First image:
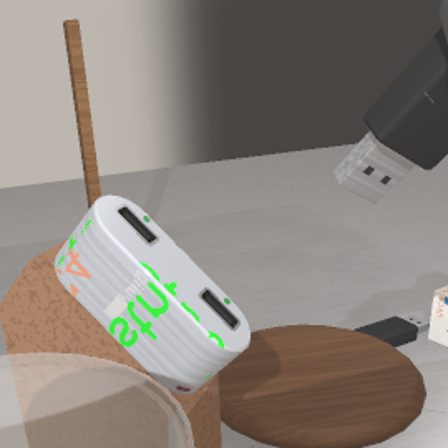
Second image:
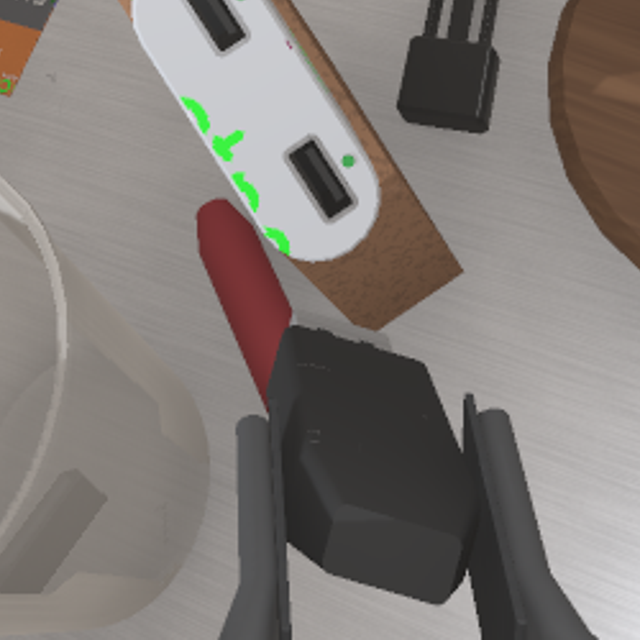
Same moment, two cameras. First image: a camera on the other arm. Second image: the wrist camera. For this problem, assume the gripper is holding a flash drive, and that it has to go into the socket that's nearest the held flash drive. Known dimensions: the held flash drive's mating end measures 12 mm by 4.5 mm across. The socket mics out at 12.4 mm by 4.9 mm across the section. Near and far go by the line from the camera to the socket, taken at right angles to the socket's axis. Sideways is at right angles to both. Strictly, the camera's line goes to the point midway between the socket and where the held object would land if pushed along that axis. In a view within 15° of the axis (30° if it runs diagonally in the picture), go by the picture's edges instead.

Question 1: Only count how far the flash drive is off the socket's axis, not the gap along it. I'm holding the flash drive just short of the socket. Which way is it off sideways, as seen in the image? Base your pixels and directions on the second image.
Left.
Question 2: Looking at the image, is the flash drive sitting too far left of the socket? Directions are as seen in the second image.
Yes
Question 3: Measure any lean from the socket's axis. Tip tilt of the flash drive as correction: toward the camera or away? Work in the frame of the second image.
As correction, the tip should be tilted 3.5° toward the camera.
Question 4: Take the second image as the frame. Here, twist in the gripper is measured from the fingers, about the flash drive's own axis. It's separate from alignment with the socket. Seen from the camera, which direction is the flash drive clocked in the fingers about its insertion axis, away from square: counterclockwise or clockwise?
clockwise
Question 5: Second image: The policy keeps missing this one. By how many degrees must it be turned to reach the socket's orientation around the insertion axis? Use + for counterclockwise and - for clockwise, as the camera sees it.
-40.9°
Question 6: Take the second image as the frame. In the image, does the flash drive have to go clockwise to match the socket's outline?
Yes.
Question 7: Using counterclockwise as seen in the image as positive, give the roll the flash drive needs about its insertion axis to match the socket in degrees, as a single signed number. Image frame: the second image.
-40.9
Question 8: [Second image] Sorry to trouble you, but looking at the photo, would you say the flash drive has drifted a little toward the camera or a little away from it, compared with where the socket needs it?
away
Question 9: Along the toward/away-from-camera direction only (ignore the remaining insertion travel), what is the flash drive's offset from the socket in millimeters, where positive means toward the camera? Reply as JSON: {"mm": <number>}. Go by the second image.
{"mm": -1.8}
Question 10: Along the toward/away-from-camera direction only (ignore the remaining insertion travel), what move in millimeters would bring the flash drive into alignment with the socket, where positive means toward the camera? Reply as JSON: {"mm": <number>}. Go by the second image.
{"mm": 1.8}
